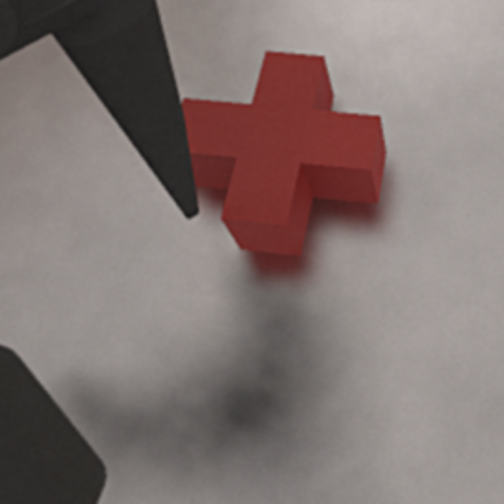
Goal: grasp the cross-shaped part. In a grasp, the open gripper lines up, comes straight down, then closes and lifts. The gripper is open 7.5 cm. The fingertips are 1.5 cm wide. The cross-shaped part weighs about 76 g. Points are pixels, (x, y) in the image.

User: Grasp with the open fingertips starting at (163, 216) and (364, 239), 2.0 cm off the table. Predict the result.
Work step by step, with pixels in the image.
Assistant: Way in: clear.
The fingers overlap it by 0.8 cm from their tips.
Width at the pads: 2.3 cm
Once gripped, the pads press on it head-on.
Weight: about 76 g
Center of mass: (282, 151), 3.5 cm horizontally from the middle of where it's gripped
The pads can hold that.
Answer: It's held firmly, and lifts cleanly.
